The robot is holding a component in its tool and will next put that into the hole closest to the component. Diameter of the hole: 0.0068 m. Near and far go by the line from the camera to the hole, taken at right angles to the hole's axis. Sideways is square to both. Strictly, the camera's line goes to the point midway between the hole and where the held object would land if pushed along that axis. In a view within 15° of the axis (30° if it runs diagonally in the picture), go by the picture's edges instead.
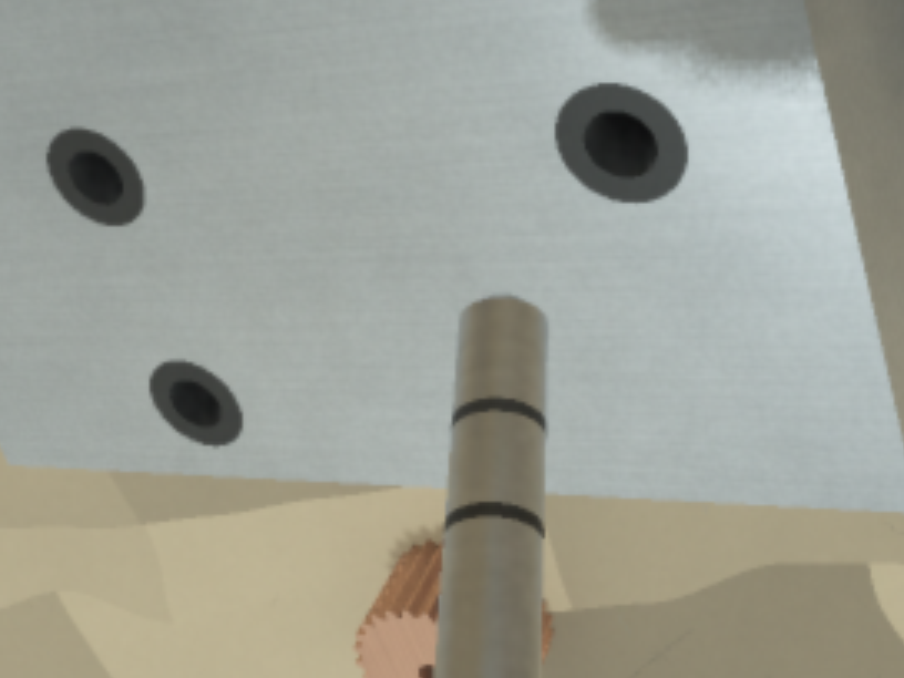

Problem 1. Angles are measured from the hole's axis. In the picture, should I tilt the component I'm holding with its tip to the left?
No
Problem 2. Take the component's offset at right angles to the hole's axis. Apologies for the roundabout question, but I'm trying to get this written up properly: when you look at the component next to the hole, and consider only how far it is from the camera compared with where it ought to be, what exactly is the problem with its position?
It's too close to the camera
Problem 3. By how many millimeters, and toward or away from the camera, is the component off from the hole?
2.8 mm toward the camera.
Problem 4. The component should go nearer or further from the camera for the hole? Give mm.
Further, 2.8 mm.
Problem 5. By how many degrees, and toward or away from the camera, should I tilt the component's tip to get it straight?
8 degrees, away from the camera.
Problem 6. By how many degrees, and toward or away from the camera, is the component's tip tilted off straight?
8 degrees, toward the camera.
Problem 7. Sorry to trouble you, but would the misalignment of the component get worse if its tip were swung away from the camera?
No
